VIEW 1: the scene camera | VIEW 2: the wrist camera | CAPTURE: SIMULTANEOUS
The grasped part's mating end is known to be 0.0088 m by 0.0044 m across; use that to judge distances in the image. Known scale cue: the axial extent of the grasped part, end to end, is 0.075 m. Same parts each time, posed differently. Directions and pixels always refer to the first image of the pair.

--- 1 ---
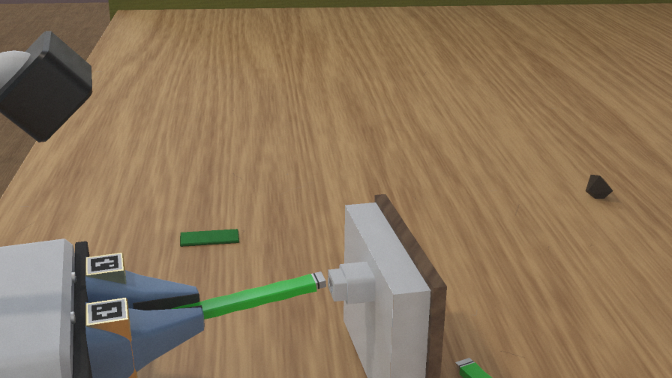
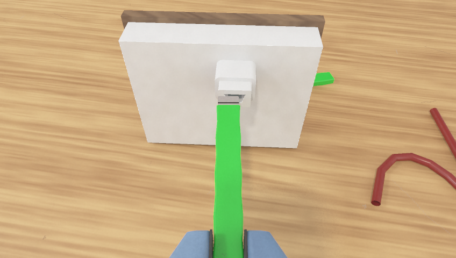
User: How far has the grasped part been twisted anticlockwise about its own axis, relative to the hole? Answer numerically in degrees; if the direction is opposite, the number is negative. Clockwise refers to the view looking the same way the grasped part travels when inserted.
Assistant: 0
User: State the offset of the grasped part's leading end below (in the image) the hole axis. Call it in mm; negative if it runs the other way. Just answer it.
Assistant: -2.9
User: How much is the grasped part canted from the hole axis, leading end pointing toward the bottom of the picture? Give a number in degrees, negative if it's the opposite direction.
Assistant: -8
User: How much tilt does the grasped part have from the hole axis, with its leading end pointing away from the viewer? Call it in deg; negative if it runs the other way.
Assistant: -2
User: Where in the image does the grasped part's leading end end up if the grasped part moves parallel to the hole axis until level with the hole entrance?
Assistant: [329, 279]
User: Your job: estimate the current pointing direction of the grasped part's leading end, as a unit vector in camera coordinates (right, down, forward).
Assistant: [0.96, -0.22, 0.19]
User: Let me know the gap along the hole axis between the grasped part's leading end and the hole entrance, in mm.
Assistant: 2.8 mm

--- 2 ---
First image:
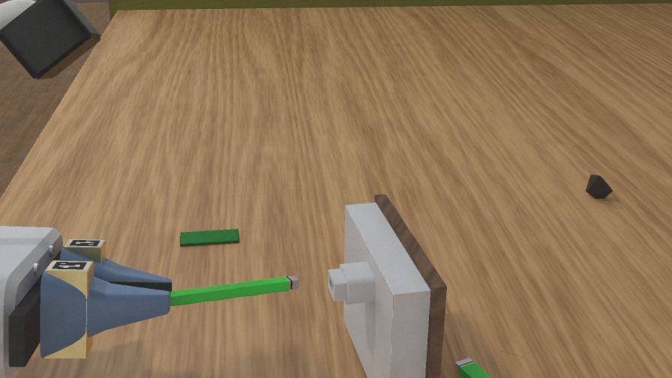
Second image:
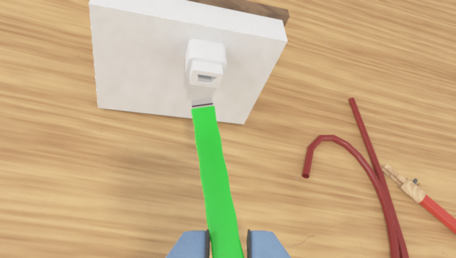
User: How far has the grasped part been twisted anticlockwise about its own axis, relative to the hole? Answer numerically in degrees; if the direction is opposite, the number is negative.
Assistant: 16
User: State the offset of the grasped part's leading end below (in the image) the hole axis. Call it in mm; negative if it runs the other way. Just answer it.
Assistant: -3.1
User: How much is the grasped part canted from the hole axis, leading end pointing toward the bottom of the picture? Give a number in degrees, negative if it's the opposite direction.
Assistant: -1
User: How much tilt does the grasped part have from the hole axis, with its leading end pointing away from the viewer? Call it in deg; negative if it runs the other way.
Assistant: 6
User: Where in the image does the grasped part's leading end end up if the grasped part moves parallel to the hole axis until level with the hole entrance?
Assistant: [329, 278]
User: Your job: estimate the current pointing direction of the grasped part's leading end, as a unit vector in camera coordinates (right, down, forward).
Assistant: [0.95, -0.09, 0.31]
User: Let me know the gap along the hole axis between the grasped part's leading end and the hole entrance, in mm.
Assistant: 15.6 mm

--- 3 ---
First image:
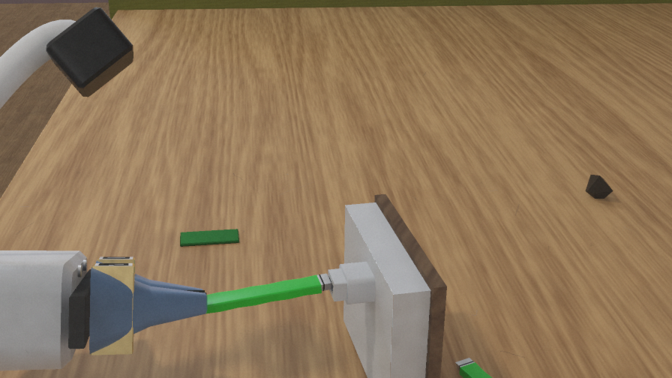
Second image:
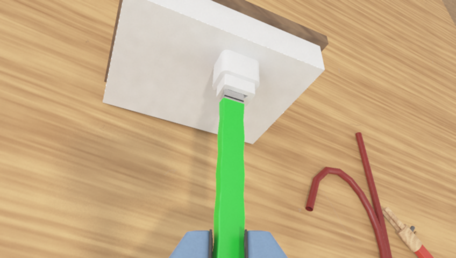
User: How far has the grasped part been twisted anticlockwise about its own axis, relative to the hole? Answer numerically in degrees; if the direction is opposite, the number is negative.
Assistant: -2
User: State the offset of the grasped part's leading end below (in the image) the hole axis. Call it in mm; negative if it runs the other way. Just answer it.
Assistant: -1.7
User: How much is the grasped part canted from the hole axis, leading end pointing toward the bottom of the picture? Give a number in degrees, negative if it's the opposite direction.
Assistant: -4
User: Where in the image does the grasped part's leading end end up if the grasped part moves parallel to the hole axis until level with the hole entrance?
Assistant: [330, 282]
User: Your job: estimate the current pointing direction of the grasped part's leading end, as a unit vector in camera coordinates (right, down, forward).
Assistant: [0.97, -0.15, 0.21]
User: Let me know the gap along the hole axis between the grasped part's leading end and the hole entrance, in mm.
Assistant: 0.4 mm

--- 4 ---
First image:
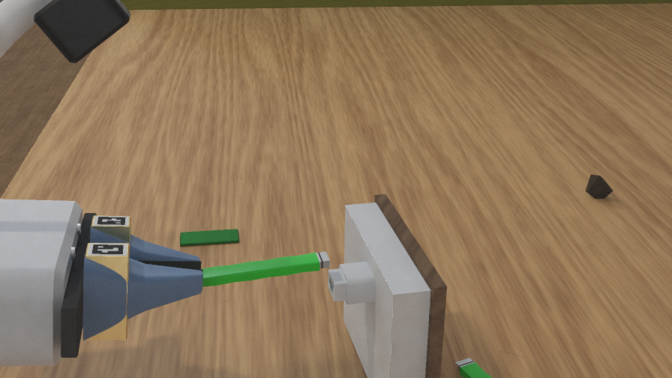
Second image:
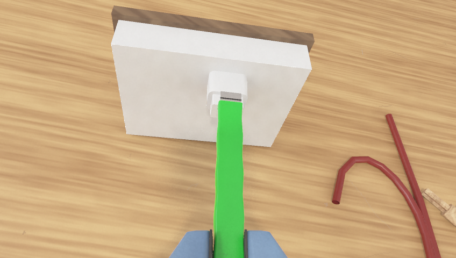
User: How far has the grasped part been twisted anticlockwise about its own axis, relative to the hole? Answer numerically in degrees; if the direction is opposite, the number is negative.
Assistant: 0
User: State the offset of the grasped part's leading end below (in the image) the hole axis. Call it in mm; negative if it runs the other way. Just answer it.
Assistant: -11.8
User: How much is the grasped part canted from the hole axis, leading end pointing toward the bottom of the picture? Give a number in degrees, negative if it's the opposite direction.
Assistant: -2
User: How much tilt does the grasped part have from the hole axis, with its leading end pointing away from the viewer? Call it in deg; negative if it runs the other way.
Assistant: -2
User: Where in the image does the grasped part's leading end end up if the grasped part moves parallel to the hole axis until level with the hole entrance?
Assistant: [330, 259]
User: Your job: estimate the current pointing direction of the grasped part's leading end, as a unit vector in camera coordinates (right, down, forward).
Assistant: [0.98, -0.13, 0.18]
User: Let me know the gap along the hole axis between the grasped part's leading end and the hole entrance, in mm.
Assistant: 1.3 mm

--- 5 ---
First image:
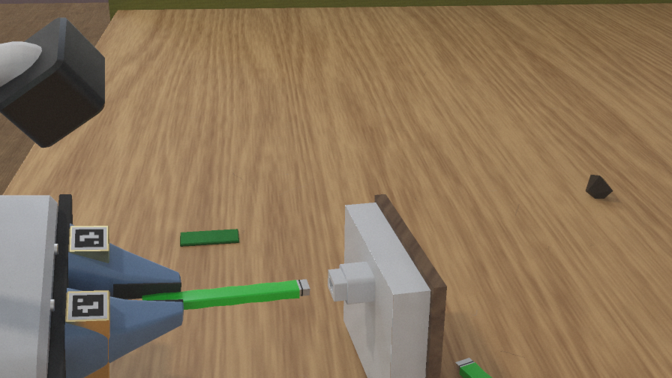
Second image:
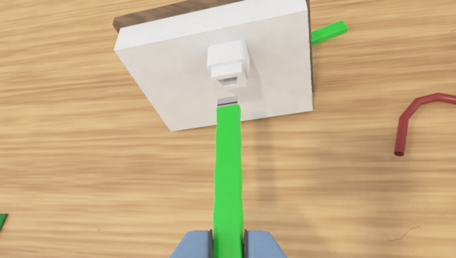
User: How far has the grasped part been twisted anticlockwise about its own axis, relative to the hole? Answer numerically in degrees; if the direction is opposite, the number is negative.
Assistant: 0
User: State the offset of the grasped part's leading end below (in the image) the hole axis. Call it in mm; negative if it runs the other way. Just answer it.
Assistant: 0.0
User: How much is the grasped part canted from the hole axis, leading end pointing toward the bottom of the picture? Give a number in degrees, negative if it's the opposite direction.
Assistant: 0
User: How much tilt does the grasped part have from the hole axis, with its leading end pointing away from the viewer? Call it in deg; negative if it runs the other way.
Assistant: 0
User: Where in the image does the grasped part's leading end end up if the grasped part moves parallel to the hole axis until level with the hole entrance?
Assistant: [331, 285]
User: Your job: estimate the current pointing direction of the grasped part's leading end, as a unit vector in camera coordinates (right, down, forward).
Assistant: [0.98, -0.08, 0.21]
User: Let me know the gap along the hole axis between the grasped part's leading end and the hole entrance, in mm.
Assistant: 10.7 mm
